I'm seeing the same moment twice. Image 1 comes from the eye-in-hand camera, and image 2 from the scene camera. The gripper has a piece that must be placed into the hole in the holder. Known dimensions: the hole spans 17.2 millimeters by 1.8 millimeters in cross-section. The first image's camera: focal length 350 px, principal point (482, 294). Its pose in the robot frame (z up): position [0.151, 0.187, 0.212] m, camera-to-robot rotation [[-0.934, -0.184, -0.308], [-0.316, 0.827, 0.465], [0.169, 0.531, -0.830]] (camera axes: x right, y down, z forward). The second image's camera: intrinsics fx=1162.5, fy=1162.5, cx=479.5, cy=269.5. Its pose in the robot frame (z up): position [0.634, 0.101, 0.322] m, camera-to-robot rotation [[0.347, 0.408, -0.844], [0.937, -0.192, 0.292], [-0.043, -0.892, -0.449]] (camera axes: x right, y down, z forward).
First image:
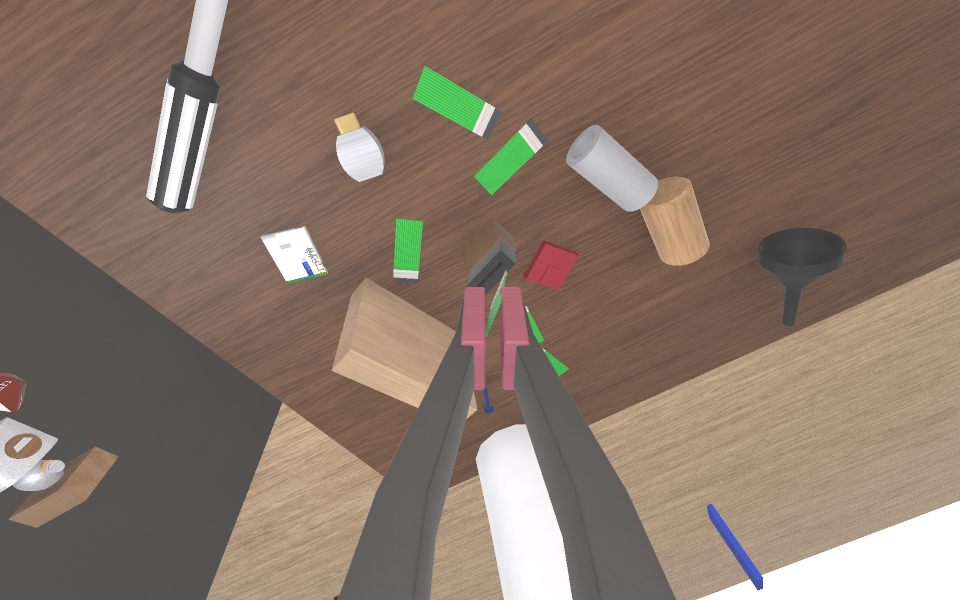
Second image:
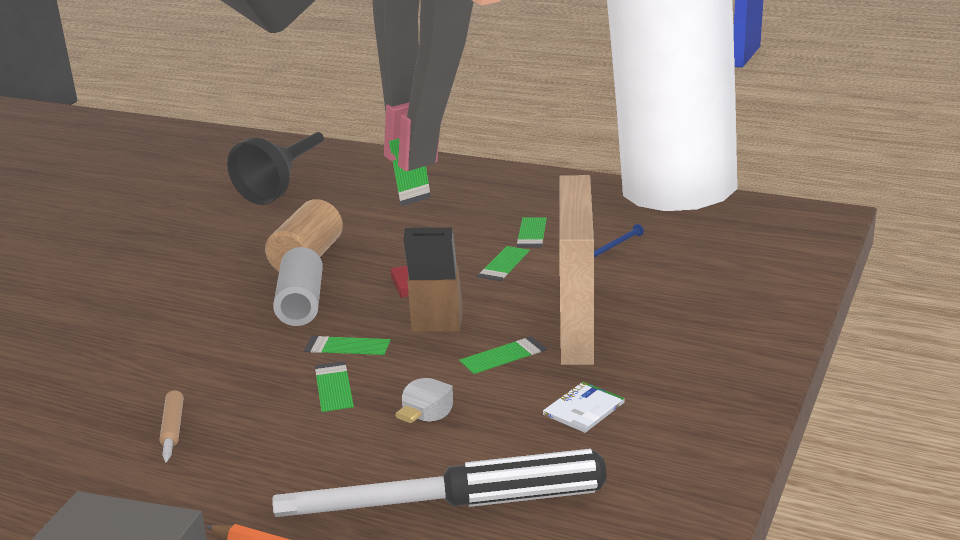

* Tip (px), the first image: (499, 285)
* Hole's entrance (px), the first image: (490, 275)
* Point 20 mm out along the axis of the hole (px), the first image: (488, 288)
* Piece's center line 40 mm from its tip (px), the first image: (492, 317)
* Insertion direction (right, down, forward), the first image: [0.07, -0.35, 0.94]
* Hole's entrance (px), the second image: (428, 234)
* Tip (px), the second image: (415, 201)
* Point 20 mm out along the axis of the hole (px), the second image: (424, 206)
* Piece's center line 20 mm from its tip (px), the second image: (411, 173)
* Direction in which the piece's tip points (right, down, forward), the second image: [0.08, 0.66, 0.75]
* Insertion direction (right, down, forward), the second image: [0.06, 0.71, 0.70]
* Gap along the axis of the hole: 21.1 mm
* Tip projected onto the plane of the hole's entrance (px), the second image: (419, 231)
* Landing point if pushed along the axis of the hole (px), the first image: (500, 272)
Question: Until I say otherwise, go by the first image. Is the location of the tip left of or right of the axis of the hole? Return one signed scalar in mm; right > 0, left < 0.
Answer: 4.8
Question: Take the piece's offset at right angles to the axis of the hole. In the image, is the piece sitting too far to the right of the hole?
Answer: Yes
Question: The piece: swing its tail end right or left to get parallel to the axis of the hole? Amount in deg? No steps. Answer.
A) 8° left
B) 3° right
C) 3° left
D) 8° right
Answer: B
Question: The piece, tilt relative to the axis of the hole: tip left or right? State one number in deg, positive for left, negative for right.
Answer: -3
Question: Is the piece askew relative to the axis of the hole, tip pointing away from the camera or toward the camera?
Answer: Away
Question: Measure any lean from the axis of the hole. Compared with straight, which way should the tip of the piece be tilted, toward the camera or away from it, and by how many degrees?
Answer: Toward the camera, 3°
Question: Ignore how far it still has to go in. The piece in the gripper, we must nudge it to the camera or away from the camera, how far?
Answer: Away from the camera, 2.2 mm.
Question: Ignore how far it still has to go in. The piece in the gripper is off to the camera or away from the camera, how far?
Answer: To the camera, 2.2 mm.
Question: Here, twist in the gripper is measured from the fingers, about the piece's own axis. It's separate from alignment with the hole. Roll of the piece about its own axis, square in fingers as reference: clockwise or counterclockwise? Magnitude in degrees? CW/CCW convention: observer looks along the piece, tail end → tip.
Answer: Clockwise, 21°
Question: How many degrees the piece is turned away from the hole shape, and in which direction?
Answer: 21° counterclockwise
